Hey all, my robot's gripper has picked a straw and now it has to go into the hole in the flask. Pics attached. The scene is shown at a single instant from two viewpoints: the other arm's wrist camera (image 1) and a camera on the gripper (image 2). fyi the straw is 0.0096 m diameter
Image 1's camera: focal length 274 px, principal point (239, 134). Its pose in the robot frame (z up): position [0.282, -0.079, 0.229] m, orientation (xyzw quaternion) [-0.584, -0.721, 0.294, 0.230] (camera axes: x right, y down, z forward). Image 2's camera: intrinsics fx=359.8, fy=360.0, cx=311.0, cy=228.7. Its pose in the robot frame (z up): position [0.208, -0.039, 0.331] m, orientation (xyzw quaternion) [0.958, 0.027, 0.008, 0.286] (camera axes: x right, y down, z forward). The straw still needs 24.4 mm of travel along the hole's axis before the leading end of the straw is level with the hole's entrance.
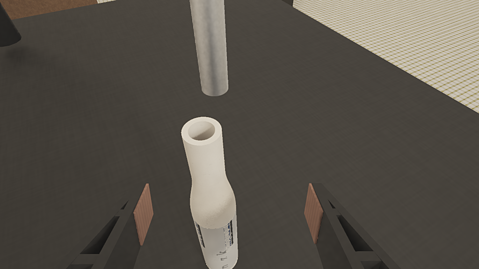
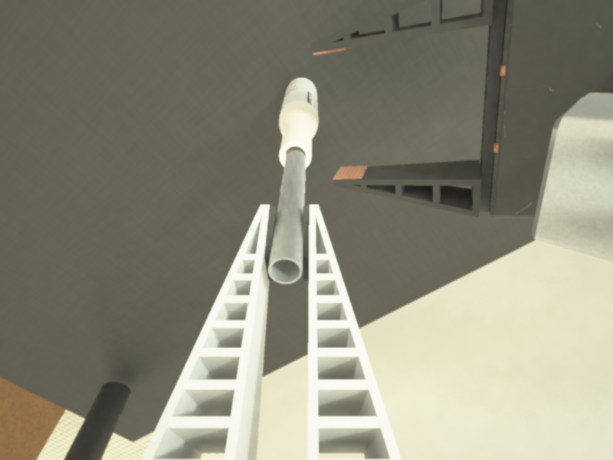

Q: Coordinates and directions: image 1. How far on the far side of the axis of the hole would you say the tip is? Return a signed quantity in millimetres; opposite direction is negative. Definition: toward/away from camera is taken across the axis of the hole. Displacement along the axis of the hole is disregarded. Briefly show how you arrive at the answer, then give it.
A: Image 1: tip at (215, 88), hole at (201, 130)
Image 2: tip at (295, 159), hole at (295, 156)
Let g be the gap along the axis, d the offset away from image 1's camera, and s the offset to the right in image 1
s ≈ 7.3 mm
In image 1 it looks 14.5 mm out along the axis: 0.71 g + 0.7 d - 0.03 s = 14.5
In image 2 it looks 0.3 mm across the axis (right is positive): -0.91 d - 0.42 s = 0.3
Solving: g = 24.4 mm, d = -3.7 mm
Answer: -3.7

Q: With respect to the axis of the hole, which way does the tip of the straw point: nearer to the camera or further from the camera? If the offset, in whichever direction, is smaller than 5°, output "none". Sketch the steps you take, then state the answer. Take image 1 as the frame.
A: If it were straight, the straw would be seen about 54° from end-on
It's seen about 54° from end-on
Its tail end leans 54 - 54 = 0°
Answer: none
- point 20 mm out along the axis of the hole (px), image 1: (195, 93)
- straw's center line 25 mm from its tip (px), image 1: (208, 19)
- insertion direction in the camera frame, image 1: [0.01, 0.69, 0.72]
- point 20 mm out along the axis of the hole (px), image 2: (293, 171)
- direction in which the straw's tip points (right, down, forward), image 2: [0.00, -0.55, 0.84]
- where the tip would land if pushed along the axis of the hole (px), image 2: (297, 142)
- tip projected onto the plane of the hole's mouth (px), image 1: (219, 134)
